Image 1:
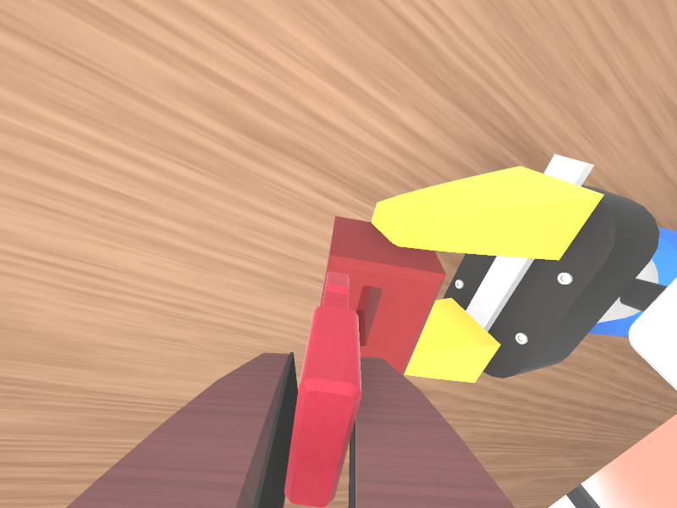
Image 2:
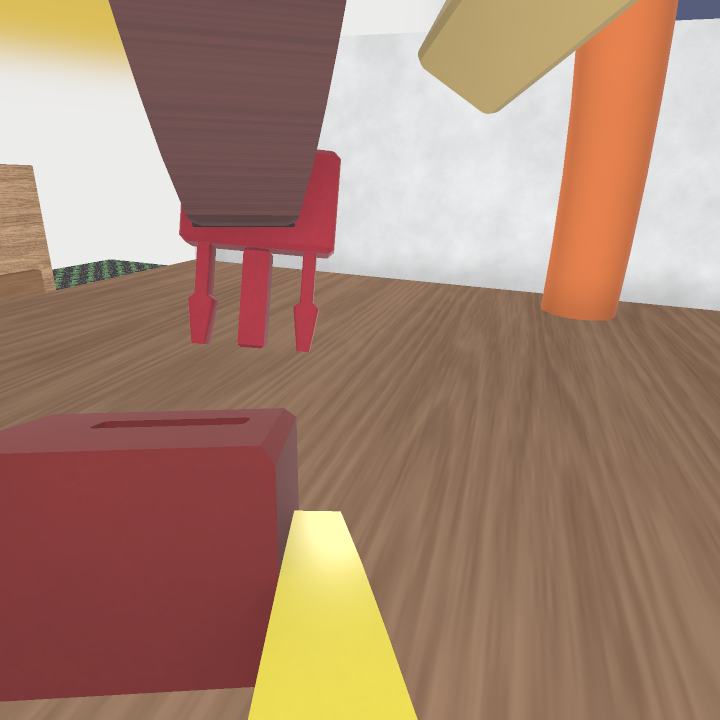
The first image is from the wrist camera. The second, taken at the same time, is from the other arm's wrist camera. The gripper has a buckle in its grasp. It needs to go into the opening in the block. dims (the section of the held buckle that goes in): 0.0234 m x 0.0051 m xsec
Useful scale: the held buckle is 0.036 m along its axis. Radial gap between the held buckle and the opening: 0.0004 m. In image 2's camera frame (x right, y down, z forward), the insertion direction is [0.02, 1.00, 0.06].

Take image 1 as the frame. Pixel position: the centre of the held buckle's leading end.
(331,309)
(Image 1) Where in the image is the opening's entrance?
(364,318)
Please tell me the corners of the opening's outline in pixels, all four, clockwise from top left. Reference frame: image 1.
(363,284), (383,288), (365,346), (347,344)
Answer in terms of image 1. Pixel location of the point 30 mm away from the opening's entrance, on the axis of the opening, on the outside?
(368,412)
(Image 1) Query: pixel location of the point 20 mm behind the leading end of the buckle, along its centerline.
(326,370)
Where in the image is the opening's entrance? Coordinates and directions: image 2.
(172,422)
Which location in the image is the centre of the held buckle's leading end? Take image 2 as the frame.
(252,347)
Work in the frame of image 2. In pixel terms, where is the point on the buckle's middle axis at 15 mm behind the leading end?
(258,265)
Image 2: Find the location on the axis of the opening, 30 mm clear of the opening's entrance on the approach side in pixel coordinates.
(164,234)
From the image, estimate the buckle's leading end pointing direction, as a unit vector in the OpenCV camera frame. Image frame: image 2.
[-0.08, 1.00, 0.06]
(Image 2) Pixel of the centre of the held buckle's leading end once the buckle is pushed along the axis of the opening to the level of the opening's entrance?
(254,409)
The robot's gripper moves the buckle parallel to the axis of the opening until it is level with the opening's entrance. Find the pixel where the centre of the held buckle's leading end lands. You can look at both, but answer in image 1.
(334,282)
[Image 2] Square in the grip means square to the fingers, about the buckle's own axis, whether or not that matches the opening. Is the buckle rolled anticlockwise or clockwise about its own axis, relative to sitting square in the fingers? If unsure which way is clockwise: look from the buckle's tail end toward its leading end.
Clockwise
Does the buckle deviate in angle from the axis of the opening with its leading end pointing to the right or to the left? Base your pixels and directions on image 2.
Left
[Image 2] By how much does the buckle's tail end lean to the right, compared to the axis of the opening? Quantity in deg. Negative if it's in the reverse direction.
5
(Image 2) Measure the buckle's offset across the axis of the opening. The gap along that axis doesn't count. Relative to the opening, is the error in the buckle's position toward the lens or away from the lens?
Away from the lens
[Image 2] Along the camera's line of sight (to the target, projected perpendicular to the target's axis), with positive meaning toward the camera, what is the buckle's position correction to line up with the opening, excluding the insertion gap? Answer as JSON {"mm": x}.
{"mm": 8}
